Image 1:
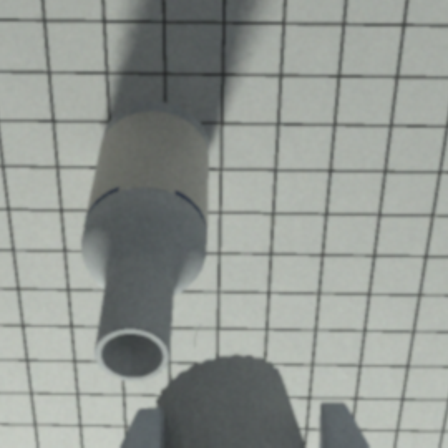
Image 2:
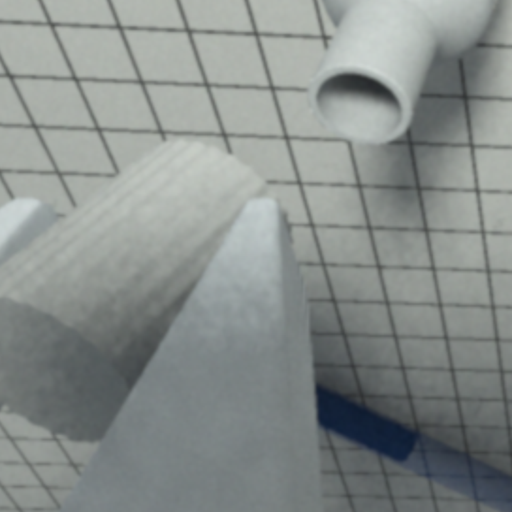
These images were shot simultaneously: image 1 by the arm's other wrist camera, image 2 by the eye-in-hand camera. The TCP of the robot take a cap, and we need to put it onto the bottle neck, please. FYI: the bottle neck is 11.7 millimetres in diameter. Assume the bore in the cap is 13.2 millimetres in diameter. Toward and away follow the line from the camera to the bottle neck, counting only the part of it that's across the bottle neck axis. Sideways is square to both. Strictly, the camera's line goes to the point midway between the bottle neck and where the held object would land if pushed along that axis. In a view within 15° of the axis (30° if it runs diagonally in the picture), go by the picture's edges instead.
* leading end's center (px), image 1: [219, 397]
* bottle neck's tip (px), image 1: [132, 355]
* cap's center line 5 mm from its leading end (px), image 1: [228, 429]
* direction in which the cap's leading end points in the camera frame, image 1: [-0.22, -0.55, 0.80]
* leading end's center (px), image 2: [215, 211]
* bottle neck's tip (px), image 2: [359, 106]
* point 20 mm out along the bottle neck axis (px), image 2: [308, 227]
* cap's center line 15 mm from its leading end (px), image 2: [120, 299]
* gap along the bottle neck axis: 12.3 mm
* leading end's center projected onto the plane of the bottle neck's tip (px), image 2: [253, 139]
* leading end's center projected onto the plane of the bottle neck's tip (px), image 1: [219, 330]

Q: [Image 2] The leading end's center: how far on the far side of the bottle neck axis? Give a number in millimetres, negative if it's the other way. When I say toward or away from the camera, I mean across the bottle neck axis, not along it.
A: 11.6

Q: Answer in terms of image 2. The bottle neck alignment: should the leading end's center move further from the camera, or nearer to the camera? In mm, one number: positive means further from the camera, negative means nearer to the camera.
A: -11.6

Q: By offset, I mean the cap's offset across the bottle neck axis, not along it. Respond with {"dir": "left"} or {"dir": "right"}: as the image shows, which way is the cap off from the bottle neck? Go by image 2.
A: {"dir": "left"}

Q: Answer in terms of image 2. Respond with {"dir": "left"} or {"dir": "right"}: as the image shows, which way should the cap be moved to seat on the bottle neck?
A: {"dir": "right"}
